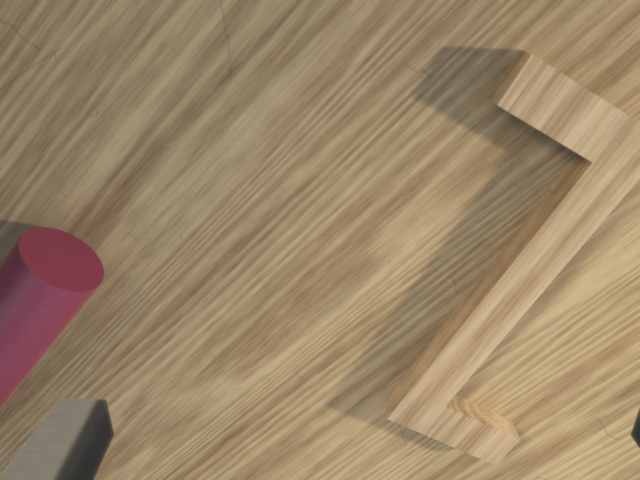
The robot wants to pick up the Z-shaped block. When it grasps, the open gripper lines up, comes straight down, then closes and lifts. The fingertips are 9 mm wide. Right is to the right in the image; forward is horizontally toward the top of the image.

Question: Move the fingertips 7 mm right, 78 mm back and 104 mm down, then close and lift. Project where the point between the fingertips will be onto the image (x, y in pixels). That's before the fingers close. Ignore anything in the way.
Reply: (360, 377)

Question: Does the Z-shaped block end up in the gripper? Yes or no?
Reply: Yes

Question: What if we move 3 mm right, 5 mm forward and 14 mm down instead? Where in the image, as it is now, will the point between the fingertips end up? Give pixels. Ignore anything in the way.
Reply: (382, 353)

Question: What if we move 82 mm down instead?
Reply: (351, 237)
